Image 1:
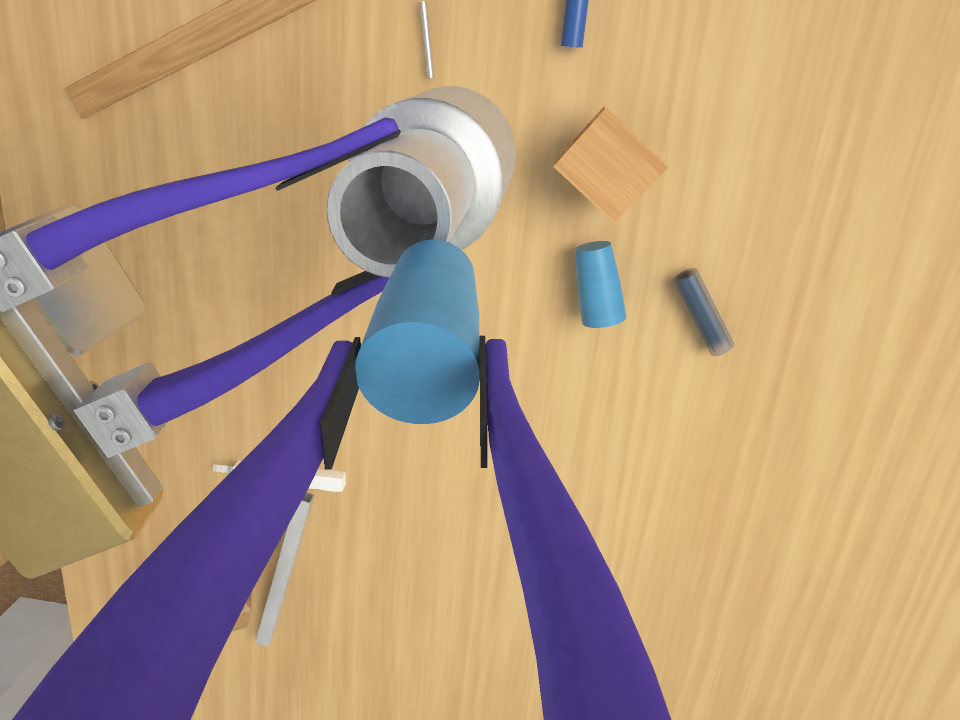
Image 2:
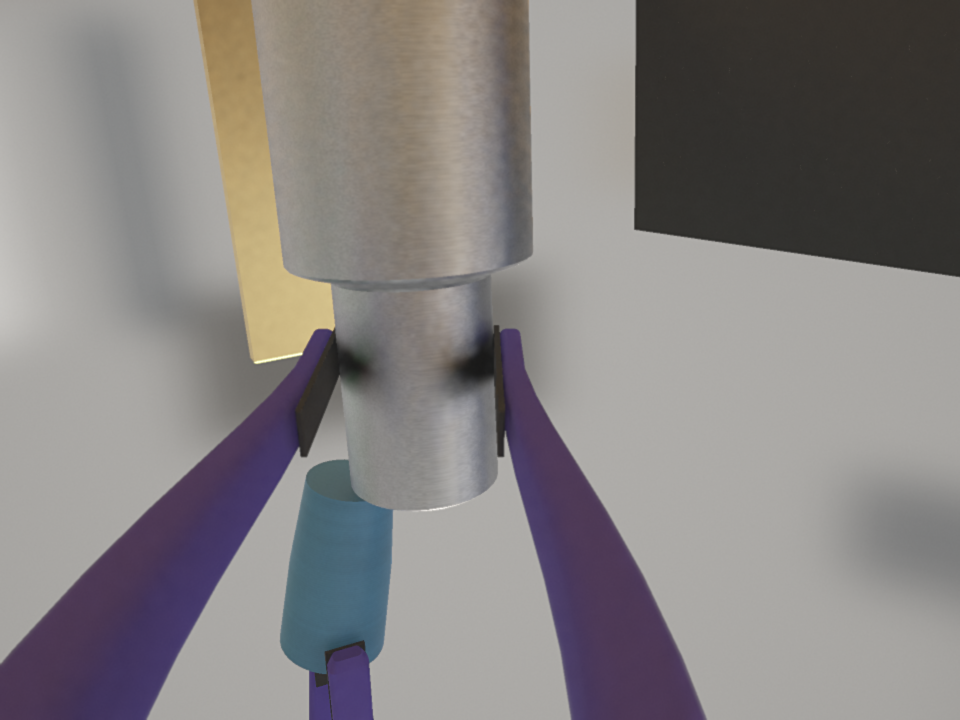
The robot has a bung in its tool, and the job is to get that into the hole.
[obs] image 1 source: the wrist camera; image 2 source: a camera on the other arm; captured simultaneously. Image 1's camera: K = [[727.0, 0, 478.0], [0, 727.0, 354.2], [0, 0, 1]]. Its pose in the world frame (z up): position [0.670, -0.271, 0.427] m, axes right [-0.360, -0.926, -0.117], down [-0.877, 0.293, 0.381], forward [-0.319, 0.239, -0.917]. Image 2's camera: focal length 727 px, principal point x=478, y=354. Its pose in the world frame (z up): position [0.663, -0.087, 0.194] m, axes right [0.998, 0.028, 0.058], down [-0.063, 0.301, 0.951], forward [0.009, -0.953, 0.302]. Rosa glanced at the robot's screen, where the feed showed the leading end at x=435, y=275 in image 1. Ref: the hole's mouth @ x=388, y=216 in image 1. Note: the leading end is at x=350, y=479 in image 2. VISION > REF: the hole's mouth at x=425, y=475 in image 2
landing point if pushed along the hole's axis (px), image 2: x=349, y=467
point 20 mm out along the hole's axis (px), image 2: x=430, y=560

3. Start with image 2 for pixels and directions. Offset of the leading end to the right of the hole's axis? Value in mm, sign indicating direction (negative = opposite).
-15.4

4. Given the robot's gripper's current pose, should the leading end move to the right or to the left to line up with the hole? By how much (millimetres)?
right, 15.4 mm
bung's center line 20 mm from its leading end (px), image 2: x=341, y=560
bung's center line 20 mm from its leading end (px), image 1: x=427, y=319

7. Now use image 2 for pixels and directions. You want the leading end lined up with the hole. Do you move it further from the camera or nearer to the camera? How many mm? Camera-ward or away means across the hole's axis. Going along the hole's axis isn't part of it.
nearer, 7.7 mm

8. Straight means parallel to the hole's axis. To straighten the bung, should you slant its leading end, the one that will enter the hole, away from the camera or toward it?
away
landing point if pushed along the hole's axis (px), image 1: x=437, y=272
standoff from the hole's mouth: 2.9 mm
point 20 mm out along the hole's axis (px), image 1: x=366, y=238

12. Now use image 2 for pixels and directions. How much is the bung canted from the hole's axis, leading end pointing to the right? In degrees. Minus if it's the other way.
+11

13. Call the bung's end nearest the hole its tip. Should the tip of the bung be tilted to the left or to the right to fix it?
The tip should be tilted to the left.
